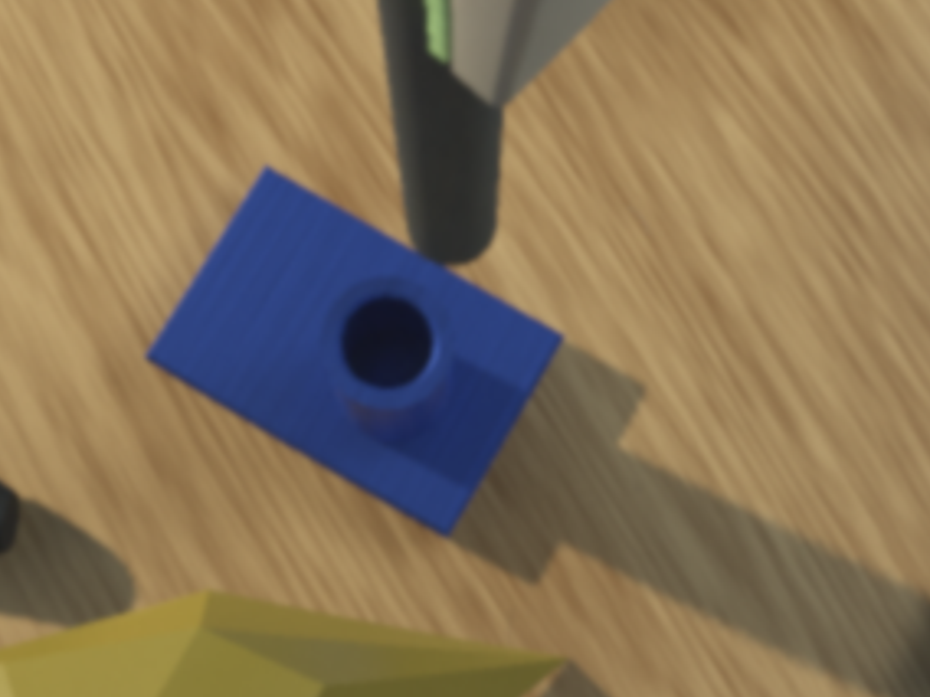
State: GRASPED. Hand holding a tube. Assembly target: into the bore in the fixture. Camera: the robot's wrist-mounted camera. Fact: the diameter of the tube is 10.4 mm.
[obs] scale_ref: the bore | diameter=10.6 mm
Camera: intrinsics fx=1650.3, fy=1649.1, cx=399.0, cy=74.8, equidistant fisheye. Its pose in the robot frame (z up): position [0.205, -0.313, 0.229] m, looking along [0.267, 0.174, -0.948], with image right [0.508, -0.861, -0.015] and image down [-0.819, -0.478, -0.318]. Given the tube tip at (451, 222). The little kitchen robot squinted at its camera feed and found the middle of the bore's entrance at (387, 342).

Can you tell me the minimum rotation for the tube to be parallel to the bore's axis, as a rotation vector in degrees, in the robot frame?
[2, -1, 0]

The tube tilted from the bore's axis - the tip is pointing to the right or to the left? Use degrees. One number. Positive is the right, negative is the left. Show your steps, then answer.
Tip at (451, 222)
30 mm back along its center line: (448, 137)
If it were straight, that would be at (456, 149)
The difference has a component of 7.8 px to the left
At about 10.47 px/mm, that's 7.8 / 10.47 = 0.7 mm
Its tail end leans asin(0.7 / 30) = 1° that way, so its tip points to the right
Answer: 1

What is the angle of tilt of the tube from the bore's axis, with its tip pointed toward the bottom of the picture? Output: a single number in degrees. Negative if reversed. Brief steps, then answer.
Tip at (451, 222)
30 mm back along its center line: (448, 137)
If it were straight, that would be at (456, 149)
The difference has a component of 12.4 px toward the top of the picture
At about 10.05 px/mm, that's 12.4 / 10.05 = 1.2 mm
Its tail end leans asin(1.2 / 30) = 2° that way, so its tip points toward the bottom of the picture
Answer: 2

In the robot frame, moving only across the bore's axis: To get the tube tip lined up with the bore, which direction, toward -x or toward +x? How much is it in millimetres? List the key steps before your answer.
Move to the right ≈ -7.3 mm, along [0.51, -0.86, 0.00]
Move toward the bottom of the picture ≈ 13.3 mm, along [-0.86, -0.51, 0.00]
x: -7.3 × 0.51 + 13.3 × -0.86 = -15.2 mm
Answer: -x, 15.2 mm

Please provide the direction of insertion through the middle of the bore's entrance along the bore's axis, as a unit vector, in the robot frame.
[0.00, 0.00, -1.00]

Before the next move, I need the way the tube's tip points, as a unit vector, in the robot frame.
[-0.02, -0.04, -1.00]

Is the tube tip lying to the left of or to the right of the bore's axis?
Right

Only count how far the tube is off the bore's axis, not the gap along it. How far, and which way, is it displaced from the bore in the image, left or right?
7.3 mm right

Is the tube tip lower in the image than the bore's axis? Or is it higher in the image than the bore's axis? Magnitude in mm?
Higher, 13.3 mm

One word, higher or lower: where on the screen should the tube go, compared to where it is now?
lower
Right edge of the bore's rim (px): (434, 341)
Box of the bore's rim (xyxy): [340, 296, 434, 388]
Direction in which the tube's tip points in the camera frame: [0.04, 0.36, 0.93]
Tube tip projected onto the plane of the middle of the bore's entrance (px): (451, 227)
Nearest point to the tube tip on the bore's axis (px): (387, 339)
